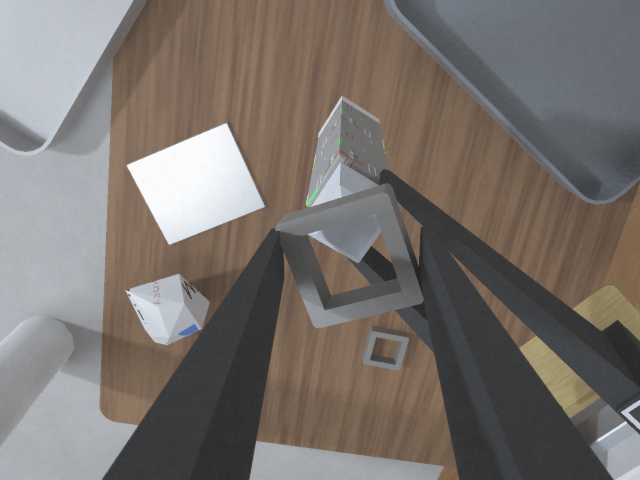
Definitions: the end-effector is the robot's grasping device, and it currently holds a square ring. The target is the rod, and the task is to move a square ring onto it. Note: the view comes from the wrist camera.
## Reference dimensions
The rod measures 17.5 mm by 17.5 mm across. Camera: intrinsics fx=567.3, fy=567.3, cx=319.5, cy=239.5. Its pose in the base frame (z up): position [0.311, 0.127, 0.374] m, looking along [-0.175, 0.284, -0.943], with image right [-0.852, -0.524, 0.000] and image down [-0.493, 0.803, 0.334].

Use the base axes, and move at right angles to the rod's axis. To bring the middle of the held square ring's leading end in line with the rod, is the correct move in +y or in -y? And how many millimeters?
-y, 1.7 mm
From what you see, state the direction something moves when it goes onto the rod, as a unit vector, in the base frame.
[0.01, -0.10, -1.00]
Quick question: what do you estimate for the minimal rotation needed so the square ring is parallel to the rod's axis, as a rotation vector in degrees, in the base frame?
[1, -10, 1]
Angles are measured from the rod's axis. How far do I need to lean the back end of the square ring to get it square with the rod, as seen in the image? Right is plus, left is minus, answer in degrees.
9°
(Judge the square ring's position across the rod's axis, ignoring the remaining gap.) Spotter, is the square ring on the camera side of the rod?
No
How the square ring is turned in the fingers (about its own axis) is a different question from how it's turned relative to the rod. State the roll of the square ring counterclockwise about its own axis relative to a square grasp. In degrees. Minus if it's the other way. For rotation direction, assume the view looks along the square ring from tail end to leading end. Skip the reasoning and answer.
19
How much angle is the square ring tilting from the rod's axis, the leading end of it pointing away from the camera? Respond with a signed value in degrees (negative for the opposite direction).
5
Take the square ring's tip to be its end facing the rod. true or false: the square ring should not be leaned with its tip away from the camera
true
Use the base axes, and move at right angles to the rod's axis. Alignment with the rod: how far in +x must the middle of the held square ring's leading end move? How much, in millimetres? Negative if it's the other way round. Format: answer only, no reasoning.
2.6
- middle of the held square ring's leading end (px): (354, 251)
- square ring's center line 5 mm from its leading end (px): (351, 257)
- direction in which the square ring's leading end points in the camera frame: [0.20, -0.33, 0.92]
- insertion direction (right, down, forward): [0.04, -0.41, 0.91]
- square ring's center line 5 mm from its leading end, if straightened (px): (354, 259)
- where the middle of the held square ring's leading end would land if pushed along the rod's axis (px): (353, 237)
